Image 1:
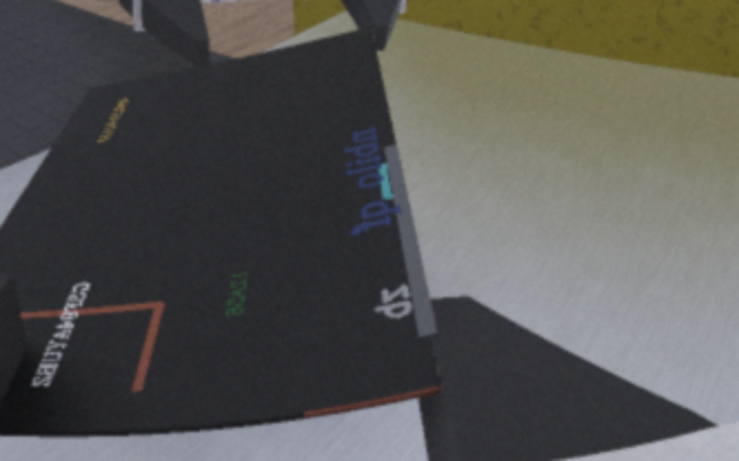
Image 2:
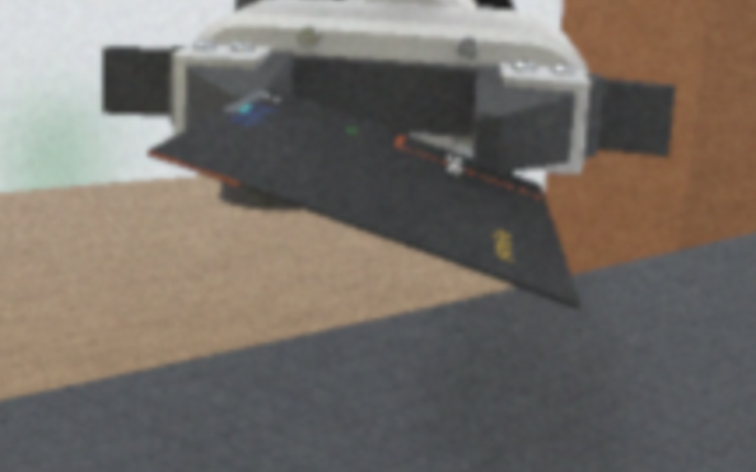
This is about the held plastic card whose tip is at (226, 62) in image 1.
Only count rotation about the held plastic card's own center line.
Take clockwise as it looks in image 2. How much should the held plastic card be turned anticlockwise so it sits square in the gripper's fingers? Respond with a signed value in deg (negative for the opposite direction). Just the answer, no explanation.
15
